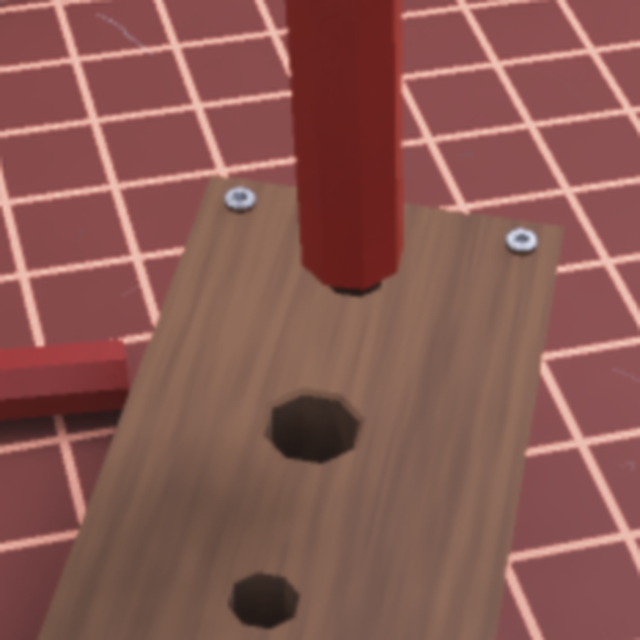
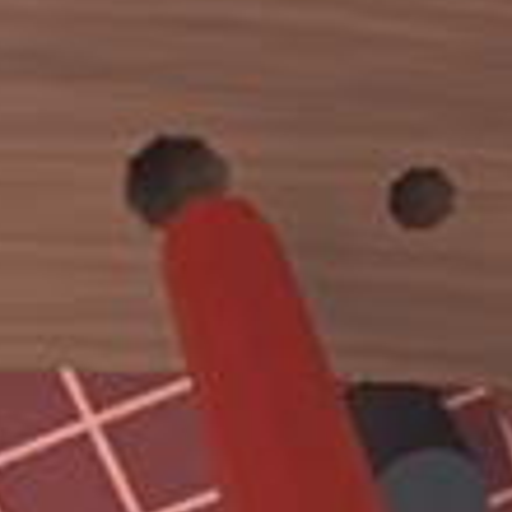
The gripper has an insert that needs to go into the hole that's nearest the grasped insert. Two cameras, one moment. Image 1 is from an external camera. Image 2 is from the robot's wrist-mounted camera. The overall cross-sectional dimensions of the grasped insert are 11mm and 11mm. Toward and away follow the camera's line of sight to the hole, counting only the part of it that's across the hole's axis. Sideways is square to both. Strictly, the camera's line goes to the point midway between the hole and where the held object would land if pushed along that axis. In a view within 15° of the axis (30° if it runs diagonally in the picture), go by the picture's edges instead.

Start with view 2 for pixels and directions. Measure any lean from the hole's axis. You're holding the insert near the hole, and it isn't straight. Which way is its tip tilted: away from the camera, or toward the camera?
toward
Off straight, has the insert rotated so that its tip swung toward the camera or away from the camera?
Toward the camera
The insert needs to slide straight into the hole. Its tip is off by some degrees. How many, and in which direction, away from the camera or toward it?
4 degrees, toward the camera.
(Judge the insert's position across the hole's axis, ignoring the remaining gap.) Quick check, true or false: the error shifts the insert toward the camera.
True
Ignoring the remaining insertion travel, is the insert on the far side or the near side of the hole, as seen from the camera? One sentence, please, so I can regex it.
It is on the near side.
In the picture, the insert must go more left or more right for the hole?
More left
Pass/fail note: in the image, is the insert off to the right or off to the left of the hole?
Off to the right
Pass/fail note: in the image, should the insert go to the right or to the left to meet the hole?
To the left
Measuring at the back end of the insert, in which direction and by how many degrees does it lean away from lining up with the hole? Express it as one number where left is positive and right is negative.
+2°
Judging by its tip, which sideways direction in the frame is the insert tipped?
Right
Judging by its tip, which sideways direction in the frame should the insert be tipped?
Left
